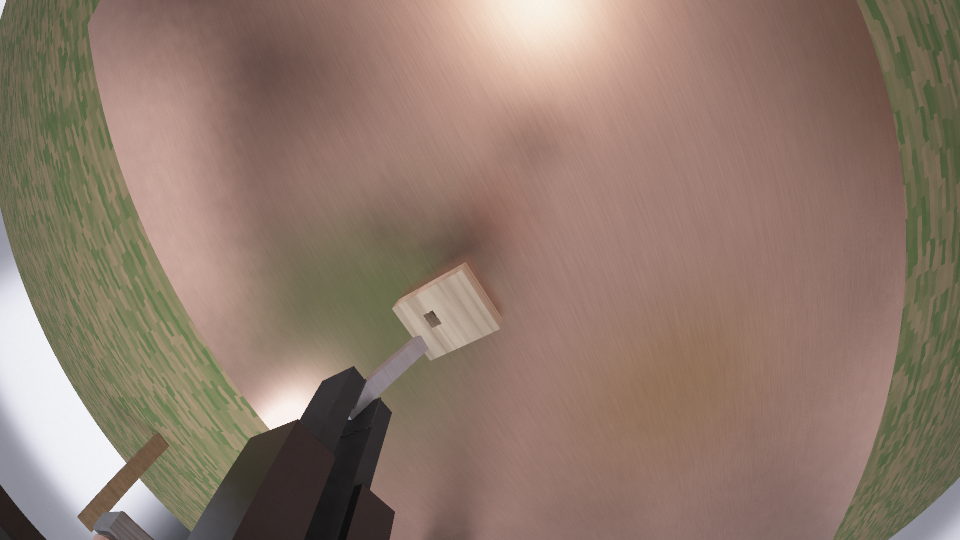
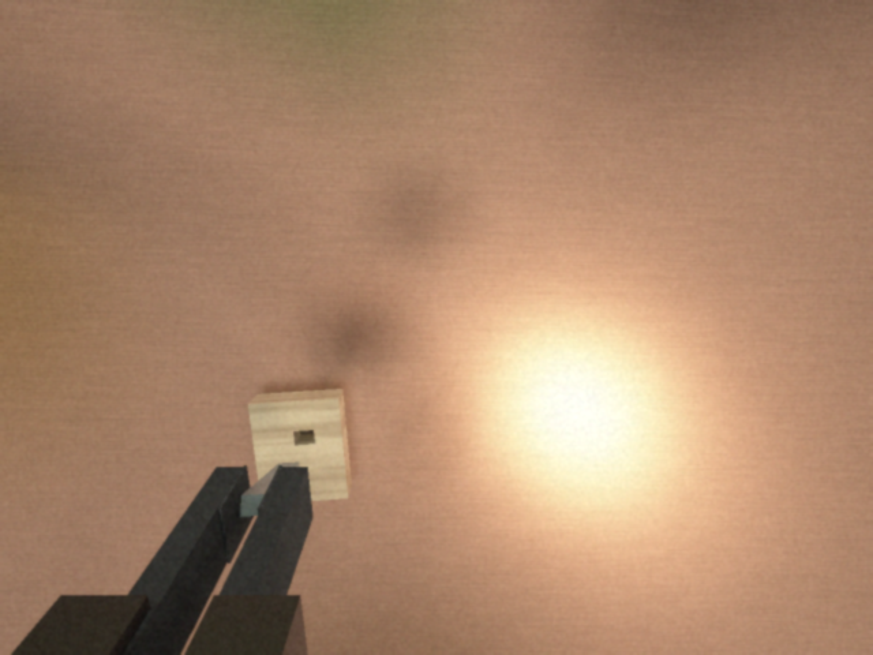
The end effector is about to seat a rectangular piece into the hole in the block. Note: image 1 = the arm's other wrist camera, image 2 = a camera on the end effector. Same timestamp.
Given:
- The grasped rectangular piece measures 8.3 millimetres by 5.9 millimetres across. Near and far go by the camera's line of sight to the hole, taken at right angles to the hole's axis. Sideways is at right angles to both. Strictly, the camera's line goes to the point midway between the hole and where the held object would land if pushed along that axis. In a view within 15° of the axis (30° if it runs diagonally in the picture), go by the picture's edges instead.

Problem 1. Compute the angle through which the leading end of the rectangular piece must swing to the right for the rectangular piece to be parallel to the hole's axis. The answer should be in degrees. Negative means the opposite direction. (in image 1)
-15
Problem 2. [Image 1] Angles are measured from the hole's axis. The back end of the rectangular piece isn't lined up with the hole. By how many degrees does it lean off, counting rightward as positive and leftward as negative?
-15°
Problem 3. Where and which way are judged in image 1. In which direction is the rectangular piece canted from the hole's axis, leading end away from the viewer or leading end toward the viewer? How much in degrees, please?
toward, 13°
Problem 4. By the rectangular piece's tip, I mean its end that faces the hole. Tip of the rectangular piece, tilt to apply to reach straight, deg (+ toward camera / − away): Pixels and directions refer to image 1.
-13°
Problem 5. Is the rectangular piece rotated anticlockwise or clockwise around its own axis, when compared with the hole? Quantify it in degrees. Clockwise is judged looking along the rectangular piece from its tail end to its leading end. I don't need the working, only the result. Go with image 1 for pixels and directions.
clockwise, 3°
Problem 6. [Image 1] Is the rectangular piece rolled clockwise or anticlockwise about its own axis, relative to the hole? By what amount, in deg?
clockwise, 3°
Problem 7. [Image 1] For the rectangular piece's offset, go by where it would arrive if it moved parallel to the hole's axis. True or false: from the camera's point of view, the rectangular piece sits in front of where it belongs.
True
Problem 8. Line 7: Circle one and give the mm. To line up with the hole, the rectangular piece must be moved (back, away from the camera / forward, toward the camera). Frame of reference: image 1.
Back, away from the camera, 1.0 mm
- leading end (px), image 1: (421, 342)
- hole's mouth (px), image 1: (432, 319)
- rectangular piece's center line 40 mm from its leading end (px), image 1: (370, 388)
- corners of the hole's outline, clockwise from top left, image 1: (422, 315), (432, 310), (441, 323), (431, 328)
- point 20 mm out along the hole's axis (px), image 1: (422, 337)
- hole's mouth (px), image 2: (303, 438)
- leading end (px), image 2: (289, 470)
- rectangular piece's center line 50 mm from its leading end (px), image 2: (262, 498)
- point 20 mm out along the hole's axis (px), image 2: (292, 459)
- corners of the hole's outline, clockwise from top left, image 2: (292, 431), (313, 430), (315, 444), (294, 445)
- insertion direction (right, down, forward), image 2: [-0.04, -0.19, 0.98]
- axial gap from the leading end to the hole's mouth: 26.5 mm
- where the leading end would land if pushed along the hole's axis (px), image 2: (304, 440)
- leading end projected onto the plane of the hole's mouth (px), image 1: (433, 319)
